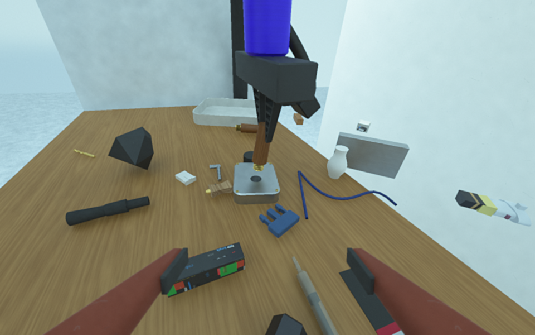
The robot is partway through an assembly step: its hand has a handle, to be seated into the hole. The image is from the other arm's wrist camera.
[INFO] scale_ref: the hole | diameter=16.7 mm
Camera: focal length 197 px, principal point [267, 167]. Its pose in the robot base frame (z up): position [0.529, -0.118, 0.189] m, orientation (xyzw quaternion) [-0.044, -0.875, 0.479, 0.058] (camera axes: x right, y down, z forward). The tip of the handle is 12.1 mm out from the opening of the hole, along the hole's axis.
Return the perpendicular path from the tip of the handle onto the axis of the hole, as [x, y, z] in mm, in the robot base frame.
[3.5, 7.9, 0.0]
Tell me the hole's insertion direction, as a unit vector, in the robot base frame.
[0.00, 0.00, -1.00]
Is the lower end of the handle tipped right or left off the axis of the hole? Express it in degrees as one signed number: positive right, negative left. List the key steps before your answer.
Lower end at [258, 168]
50 mm back along its center line: [263, 137]
If it were straight, that would be at [259, 137]
The difference has a component of 4.5 px right
At about 0.74 px/mm, that's 4.5 / 0.74 = 6.1 mm
Its top leans asin(6.1 / 50) = 7° that way, so its lower end points left
Answer: -7
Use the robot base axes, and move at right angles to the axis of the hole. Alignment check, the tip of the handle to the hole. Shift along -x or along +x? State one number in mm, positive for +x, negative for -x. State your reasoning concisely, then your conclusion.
Move right ≈ -2.6 mm, along [-0.99, 0.11, 0.00]
Move farther from the camera ≈ -8.2 mm, along [-0.11, -0.99, 0.00]
x: -2.6 × -0.99 + -8.2 × -0.11 = 3.5 mm
Answer: 3.5
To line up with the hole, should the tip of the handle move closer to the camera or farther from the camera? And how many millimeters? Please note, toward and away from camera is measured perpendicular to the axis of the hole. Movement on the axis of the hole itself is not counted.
Can't tell exactly from this view: probably between 17.0 mm closer and 6.0 mm closer. A closer look or another angle would help.
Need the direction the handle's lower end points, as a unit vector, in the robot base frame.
[0.13, 0.04, -0.99]
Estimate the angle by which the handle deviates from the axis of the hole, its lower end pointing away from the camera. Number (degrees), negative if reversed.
-3
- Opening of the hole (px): [255, 178]
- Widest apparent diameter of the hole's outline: 11 px
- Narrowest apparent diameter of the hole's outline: 7 px
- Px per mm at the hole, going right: 0.7
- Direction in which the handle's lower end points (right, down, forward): [-0.18, 0.86, 0.48]
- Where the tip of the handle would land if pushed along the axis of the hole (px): [257, 175]
